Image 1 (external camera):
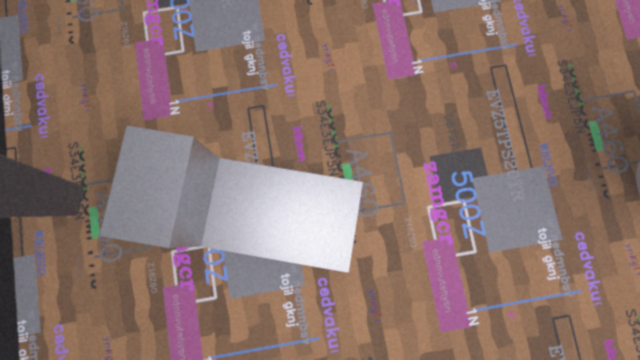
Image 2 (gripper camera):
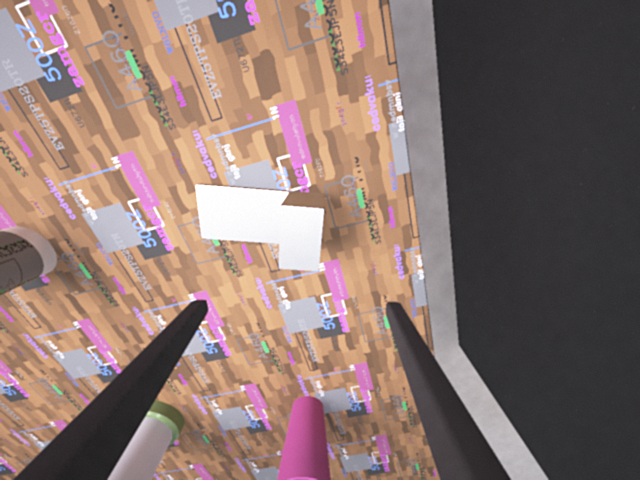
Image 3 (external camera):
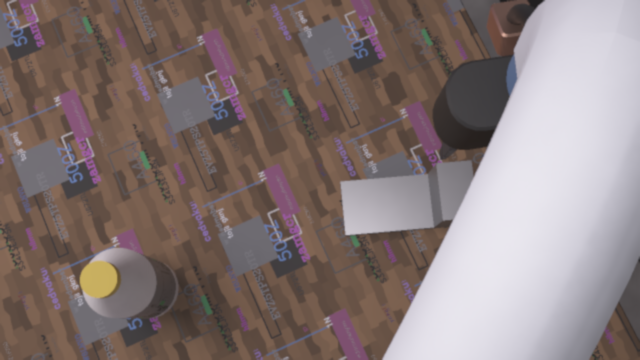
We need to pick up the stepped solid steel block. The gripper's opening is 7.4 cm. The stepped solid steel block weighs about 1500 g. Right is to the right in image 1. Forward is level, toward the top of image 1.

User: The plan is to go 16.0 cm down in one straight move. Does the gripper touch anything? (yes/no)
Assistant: no
